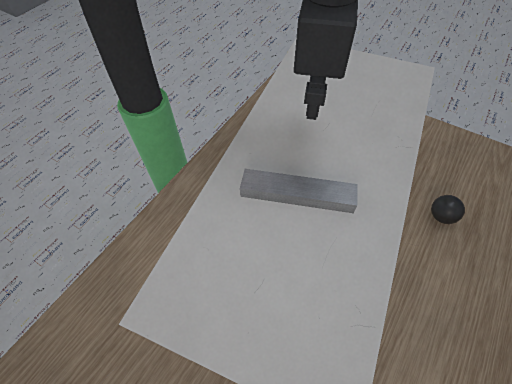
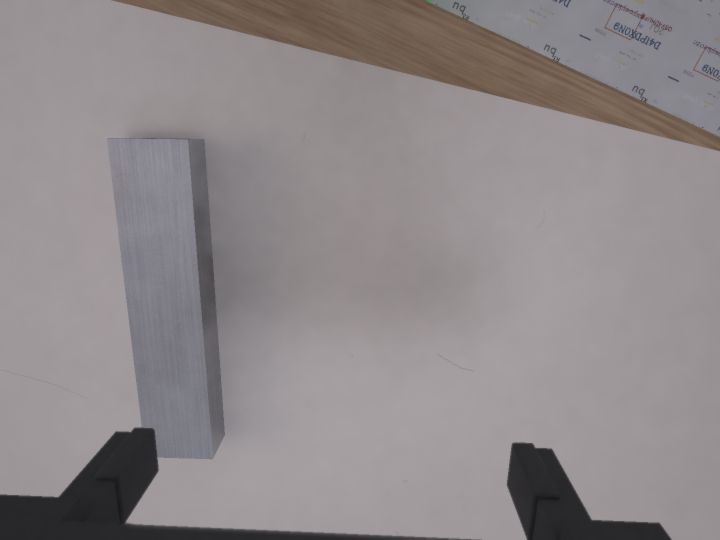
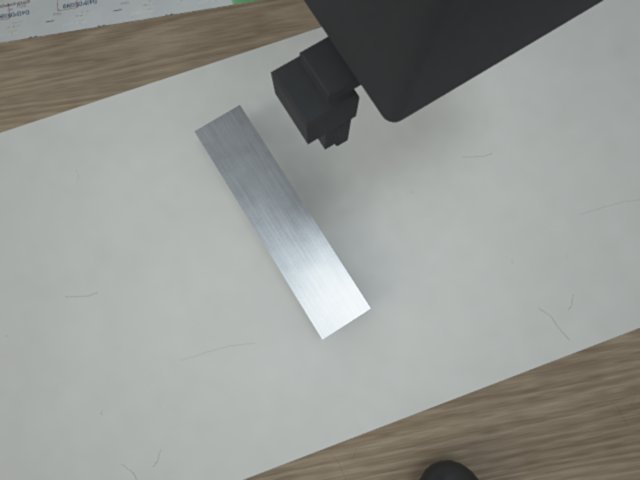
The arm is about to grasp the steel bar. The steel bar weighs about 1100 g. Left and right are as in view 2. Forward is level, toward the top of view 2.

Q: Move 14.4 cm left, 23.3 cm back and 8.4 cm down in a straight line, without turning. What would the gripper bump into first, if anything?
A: Nothing
